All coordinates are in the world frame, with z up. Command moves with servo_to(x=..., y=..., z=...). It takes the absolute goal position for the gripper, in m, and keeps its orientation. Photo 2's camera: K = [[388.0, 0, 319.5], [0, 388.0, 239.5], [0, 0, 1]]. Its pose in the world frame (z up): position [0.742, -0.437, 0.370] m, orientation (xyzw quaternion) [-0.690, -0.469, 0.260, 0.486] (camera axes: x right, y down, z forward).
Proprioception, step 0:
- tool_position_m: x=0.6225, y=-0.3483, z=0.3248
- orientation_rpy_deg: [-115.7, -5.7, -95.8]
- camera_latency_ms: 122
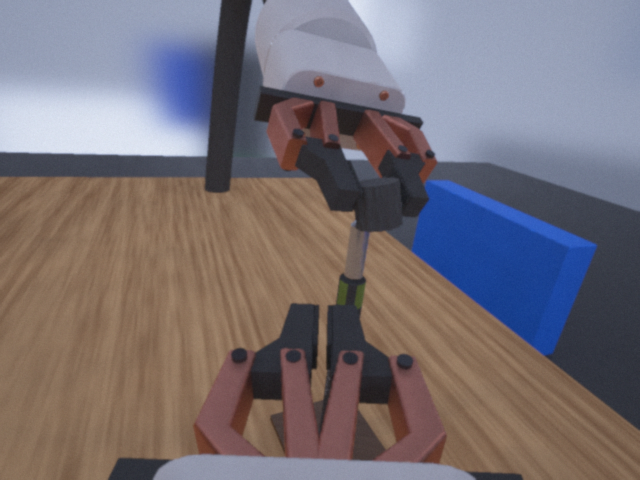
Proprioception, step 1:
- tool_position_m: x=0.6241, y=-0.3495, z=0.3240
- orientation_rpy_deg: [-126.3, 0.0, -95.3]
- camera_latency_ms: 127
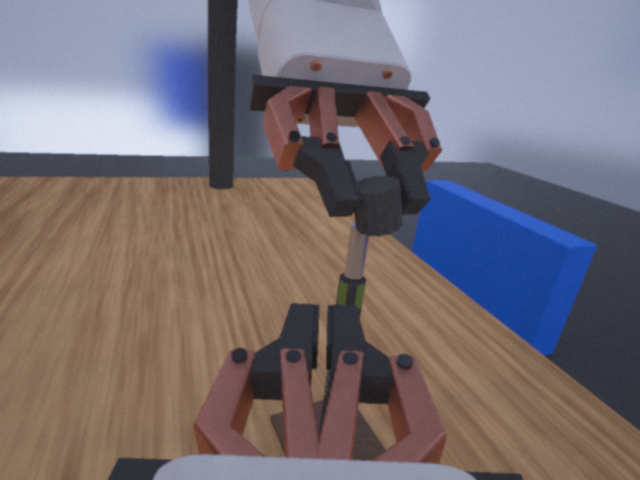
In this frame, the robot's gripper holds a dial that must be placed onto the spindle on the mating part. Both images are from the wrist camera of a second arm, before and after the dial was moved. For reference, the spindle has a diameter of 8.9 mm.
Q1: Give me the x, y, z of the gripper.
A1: x=0.6241, y=-0.3495, z=0.3240
